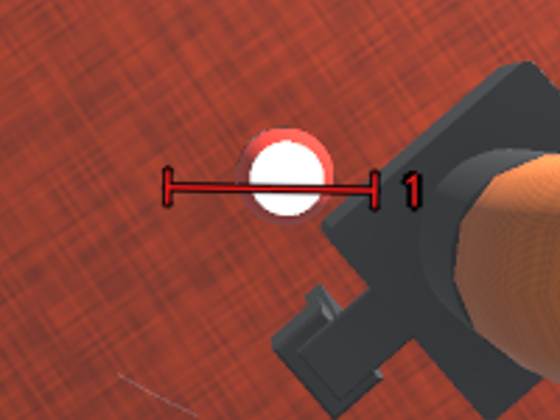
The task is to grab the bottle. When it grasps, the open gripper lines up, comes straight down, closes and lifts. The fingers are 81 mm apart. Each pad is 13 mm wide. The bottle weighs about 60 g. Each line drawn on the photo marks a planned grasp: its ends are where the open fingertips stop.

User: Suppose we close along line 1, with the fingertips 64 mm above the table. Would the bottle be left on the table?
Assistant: No
